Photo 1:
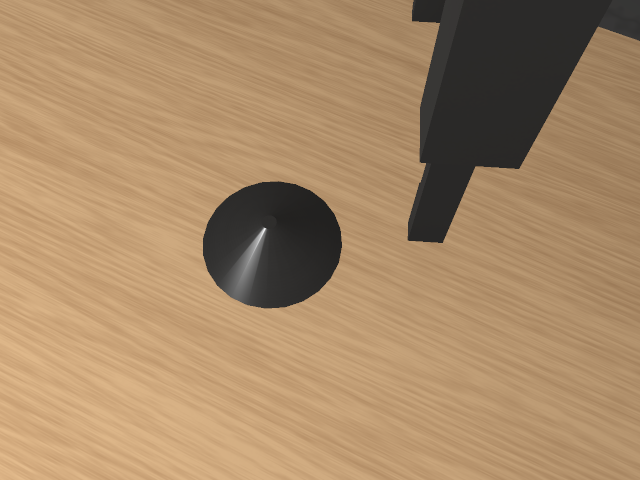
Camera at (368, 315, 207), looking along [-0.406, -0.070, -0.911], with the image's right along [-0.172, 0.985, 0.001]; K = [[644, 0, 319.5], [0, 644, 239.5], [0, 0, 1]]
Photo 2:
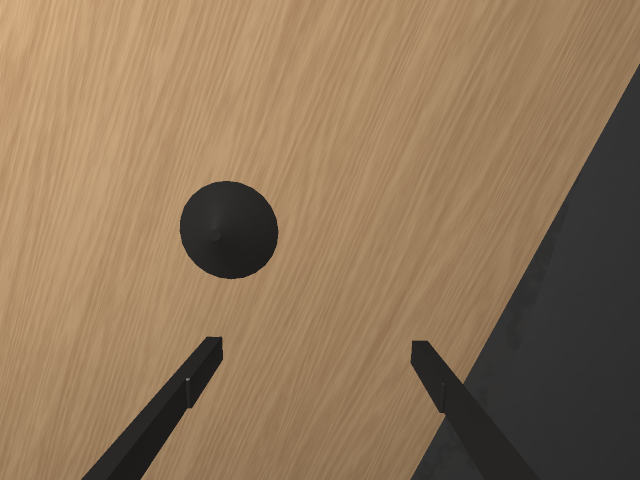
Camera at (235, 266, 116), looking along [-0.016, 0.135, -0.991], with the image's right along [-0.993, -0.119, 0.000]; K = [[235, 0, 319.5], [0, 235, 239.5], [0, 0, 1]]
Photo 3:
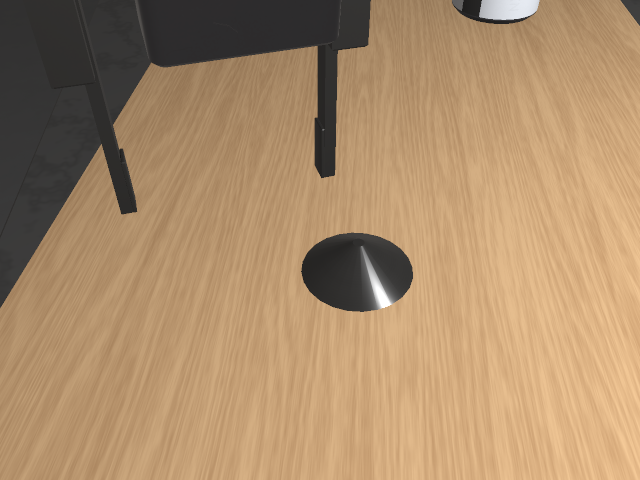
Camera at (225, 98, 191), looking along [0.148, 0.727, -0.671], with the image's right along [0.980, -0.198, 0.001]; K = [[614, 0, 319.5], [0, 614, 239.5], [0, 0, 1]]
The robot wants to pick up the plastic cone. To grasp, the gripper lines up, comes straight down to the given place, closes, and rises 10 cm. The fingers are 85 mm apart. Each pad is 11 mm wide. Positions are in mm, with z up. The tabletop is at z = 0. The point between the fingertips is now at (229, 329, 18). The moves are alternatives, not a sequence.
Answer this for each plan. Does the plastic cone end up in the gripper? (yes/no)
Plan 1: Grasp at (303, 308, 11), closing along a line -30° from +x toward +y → no
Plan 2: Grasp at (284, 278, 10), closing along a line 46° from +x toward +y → no
